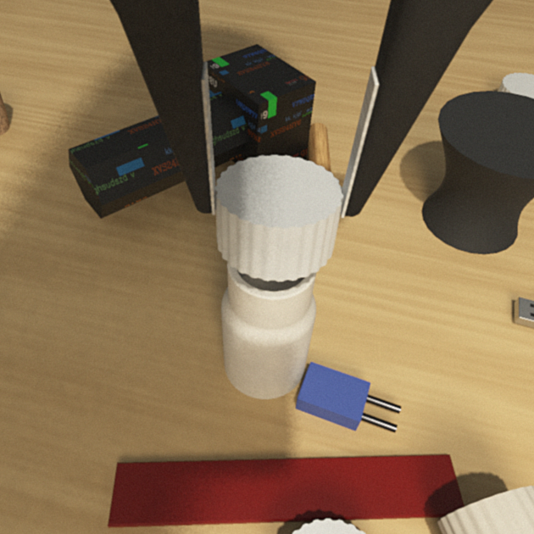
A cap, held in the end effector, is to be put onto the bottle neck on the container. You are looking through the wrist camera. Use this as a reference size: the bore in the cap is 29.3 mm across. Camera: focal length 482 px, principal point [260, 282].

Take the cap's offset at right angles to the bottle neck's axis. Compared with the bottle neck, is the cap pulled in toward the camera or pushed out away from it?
Pulled in
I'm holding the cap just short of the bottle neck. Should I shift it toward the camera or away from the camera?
I should shift it away from the camera.
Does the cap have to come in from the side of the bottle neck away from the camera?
No
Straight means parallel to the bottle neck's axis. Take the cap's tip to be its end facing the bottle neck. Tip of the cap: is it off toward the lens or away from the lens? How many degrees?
Toward the lens, 6°
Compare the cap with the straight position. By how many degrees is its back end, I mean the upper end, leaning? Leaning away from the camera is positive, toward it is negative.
+6°
